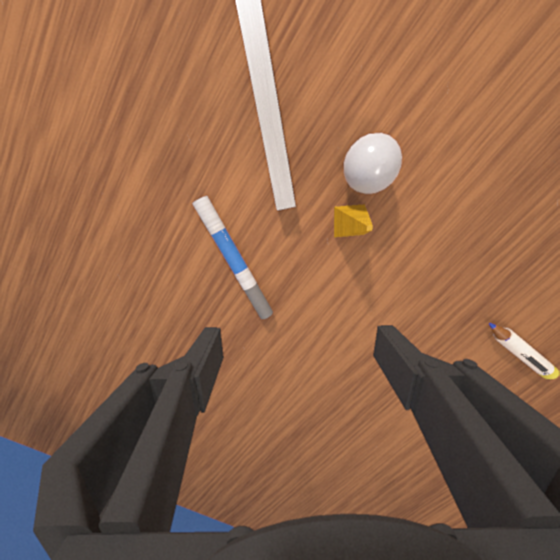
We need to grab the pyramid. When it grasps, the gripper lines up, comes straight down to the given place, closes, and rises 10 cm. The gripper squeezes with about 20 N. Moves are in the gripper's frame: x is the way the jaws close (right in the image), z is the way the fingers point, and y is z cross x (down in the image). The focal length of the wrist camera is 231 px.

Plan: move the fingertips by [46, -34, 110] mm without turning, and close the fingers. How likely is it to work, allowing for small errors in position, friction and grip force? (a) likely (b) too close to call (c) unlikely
c

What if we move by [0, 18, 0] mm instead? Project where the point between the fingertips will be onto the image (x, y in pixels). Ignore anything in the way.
[298, 368]

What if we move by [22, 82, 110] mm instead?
[308, 346]
